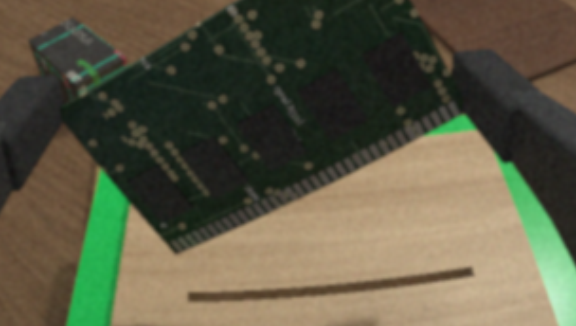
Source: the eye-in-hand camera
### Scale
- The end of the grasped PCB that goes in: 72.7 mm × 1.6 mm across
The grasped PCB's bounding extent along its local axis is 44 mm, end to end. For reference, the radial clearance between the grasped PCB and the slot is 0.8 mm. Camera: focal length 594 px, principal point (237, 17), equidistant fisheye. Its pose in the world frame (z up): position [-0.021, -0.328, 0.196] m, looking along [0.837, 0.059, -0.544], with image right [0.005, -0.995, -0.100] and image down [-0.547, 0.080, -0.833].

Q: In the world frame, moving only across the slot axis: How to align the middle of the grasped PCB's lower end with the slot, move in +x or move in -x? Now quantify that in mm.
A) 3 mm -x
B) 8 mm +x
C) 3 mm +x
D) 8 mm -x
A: A
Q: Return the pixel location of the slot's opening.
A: (333, 289)
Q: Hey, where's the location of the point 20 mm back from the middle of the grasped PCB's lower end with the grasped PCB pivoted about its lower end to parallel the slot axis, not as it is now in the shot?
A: (312, 122)
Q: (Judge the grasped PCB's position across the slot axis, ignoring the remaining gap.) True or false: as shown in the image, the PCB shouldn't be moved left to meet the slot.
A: True
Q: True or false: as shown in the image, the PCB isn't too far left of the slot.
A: False
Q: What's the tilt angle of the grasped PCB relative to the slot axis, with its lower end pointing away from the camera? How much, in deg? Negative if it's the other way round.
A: -12.6
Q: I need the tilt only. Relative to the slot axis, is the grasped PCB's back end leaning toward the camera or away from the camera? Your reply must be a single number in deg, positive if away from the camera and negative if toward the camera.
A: 12.6
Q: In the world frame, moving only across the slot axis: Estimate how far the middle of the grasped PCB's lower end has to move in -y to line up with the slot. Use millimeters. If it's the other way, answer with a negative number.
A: 4
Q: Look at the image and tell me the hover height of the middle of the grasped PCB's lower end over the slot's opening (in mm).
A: 37 mm
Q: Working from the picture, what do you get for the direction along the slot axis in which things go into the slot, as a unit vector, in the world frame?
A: [0.00, 0.00, -1.00]
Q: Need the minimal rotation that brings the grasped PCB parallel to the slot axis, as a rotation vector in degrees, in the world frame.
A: [28, -14, 0]
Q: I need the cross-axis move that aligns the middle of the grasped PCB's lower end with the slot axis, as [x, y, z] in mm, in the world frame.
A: [-3.2, -4.4, 0.0]
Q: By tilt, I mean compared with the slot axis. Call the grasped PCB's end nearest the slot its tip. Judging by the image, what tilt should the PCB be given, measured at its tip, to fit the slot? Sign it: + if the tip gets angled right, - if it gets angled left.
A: -29.2°
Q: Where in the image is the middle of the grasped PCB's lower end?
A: (314, 190)
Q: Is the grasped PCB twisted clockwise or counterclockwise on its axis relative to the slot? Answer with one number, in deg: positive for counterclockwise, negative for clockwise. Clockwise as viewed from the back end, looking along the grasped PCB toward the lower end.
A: 1.0
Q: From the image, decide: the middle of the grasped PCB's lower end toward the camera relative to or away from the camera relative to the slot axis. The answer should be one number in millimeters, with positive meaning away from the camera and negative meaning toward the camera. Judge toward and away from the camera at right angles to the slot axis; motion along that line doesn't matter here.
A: 3
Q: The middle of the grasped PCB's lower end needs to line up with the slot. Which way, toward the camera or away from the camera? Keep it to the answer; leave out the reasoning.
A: Toward
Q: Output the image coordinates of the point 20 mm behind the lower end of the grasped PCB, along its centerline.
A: (264, 120)
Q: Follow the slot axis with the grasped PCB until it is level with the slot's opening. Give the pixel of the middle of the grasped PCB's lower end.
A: (315, 280)
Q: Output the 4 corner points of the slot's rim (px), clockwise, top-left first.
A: (188, 292), (471, 266), (474, 276), (187, 302)
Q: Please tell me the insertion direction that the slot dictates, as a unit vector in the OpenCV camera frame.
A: [0.10, 0.83, 0.54]
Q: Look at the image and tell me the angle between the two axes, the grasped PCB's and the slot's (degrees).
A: 31.5 degrees
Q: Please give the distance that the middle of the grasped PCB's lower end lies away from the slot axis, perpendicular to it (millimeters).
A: 5 mm
